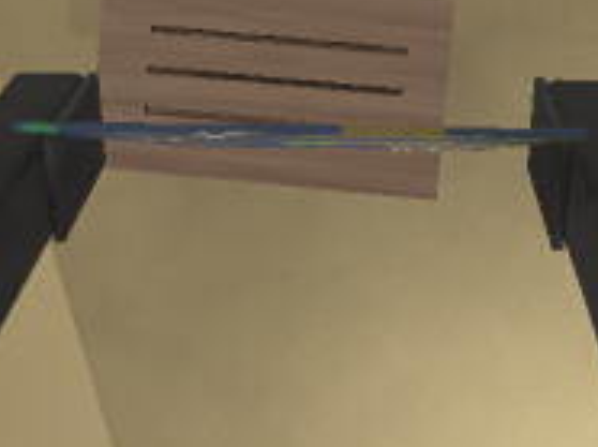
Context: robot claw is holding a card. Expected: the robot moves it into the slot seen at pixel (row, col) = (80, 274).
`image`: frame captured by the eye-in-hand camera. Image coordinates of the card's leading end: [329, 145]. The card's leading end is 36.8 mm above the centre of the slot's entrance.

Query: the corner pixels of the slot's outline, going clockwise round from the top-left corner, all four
[151, 66], [398, 88], [397, 95], [151, 72]

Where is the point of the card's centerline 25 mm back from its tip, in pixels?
[323, 142]

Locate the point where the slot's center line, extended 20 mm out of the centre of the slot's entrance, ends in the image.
[262, 88]

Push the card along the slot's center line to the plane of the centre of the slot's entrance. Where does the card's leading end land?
[340, 122]

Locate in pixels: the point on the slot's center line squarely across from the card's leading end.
[250, 95]

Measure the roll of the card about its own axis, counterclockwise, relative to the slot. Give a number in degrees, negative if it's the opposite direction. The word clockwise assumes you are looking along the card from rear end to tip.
4

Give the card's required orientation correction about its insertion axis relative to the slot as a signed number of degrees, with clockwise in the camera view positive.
4°

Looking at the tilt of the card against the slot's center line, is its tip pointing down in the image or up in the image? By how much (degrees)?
9 deg down

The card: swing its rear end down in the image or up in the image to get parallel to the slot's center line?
down

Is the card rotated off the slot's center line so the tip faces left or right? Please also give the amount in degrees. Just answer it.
2 deg left

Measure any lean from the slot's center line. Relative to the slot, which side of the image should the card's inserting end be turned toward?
Right

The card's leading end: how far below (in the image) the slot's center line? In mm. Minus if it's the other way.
9

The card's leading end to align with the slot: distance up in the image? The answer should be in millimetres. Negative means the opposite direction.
9

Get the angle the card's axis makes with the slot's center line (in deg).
9
